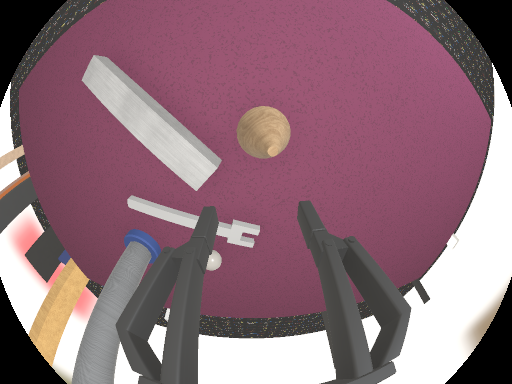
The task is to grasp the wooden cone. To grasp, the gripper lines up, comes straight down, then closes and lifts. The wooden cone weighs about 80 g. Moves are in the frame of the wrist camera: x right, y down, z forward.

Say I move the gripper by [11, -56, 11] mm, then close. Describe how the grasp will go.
It's held firmly, and lifts cleanly.

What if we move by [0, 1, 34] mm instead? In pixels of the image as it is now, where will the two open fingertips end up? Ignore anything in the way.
[225, 211] and [289, 207]

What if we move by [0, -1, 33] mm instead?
[225, 209] and [289, 206]
